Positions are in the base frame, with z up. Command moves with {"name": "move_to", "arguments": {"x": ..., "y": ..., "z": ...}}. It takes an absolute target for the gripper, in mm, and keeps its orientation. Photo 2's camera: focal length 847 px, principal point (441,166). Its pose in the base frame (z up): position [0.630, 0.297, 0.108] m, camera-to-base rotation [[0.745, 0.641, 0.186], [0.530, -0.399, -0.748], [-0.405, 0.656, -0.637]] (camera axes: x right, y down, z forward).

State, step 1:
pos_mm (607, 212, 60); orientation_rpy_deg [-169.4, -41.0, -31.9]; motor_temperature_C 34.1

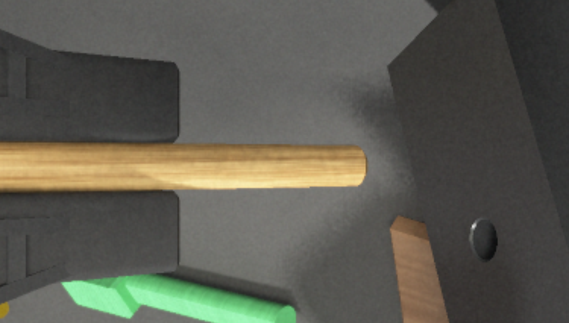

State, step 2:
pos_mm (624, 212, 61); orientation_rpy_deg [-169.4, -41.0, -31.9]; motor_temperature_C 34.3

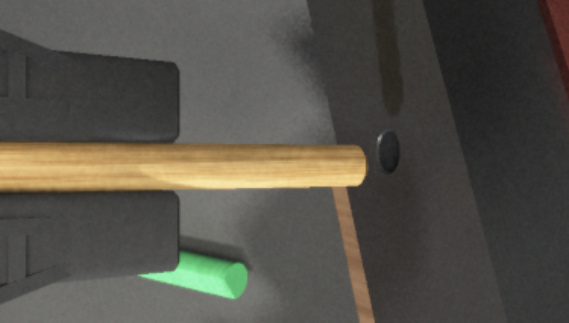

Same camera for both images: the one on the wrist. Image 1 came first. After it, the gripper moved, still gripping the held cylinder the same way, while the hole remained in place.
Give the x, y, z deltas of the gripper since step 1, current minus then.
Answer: (17, 0, 1)
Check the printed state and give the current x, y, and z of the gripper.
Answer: (624, 212, 61)
